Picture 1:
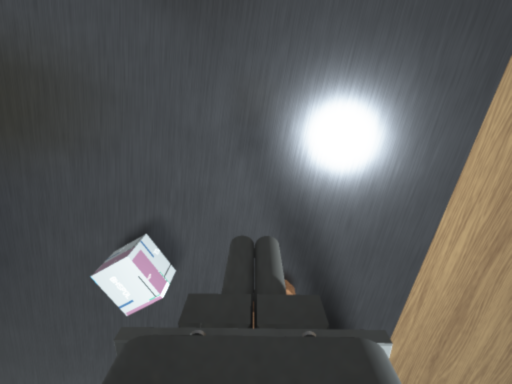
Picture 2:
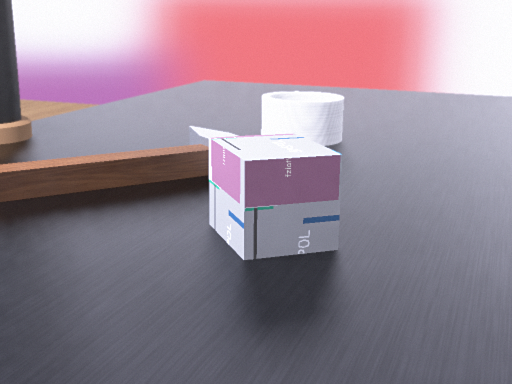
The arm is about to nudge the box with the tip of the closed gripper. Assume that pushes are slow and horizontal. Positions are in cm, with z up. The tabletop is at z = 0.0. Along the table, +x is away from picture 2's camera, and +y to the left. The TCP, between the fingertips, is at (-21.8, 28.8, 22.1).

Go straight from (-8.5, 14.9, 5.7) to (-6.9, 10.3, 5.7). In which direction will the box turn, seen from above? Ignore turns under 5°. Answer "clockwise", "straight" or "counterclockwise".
clockwise
